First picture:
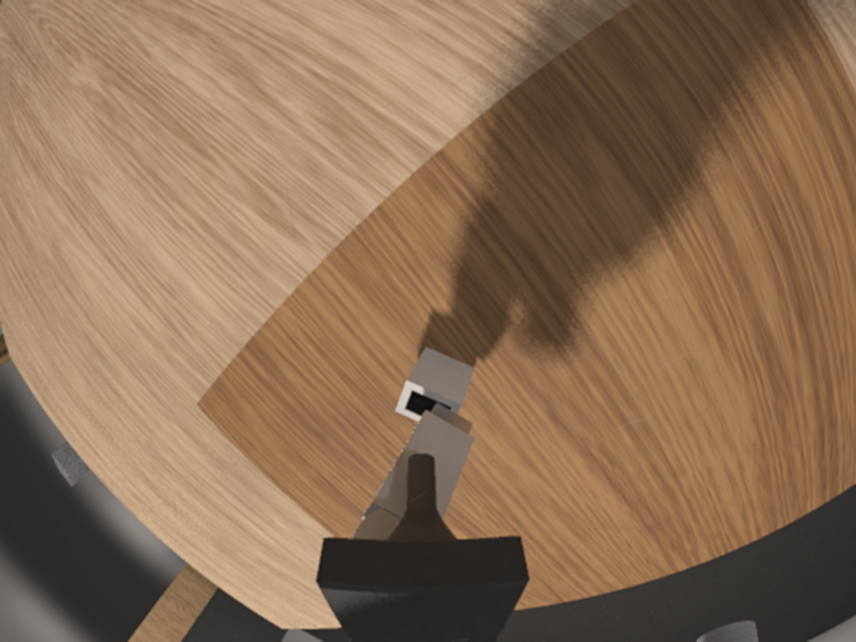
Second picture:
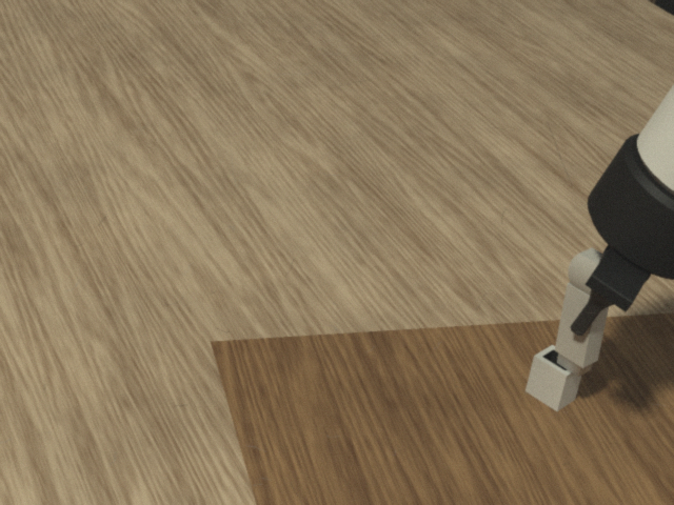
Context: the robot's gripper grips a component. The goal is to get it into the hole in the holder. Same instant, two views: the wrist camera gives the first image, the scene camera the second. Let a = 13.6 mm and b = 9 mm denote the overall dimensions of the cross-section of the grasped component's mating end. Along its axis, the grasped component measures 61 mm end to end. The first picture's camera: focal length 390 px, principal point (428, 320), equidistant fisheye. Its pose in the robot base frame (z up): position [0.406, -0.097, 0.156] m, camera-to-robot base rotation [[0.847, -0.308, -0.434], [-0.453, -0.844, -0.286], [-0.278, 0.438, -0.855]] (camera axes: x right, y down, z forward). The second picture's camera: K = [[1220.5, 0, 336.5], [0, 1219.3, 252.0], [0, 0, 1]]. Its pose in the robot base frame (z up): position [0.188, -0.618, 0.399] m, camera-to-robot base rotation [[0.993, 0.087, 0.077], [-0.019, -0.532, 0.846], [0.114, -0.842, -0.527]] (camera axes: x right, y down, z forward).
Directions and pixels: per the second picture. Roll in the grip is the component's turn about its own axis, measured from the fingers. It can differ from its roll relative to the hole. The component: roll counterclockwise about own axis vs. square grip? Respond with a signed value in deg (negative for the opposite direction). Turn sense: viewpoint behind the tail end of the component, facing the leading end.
-23

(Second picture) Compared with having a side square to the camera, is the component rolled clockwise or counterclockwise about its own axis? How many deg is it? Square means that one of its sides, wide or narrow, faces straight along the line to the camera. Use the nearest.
35 degrees clockwise

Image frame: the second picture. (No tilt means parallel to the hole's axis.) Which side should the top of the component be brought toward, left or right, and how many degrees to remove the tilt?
Right, 3°

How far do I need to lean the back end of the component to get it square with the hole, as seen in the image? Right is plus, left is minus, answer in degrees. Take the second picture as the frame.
3°

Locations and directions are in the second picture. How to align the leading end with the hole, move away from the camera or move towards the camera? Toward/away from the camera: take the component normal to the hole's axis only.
away

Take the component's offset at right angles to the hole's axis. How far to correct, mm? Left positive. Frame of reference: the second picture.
7.3 mm

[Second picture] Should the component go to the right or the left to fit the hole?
It should go to the left.

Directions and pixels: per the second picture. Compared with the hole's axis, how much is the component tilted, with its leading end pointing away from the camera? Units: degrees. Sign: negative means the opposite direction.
-1

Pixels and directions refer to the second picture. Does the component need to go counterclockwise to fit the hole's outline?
Yes

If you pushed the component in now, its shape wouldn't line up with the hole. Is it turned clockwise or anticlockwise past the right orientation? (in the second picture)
It's turned clockwise past it.
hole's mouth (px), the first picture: (427, 408)
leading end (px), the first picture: (449, 420)
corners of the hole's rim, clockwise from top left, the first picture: (411, 389), (451, 407), (442, 425), (404, 409)
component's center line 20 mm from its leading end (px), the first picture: (428, 463)
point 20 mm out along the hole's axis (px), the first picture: (408, 450)
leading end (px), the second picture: (573, 366)
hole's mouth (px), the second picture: (559, 360)
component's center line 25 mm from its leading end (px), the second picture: (582, 322)
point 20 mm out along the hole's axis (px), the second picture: (568, 326)
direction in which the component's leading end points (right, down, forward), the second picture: [-0.06, 0.86, 0.50]
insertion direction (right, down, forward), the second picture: [-0.11, 0.84, 0.53]
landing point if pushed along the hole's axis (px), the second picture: (573, 368)
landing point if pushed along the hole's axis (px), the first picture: (450, 418)

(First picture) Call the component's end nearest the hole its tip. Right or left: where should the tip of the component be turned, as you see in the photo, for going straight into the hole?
left

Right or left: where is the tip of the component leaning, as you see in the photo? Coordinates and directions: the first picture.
right
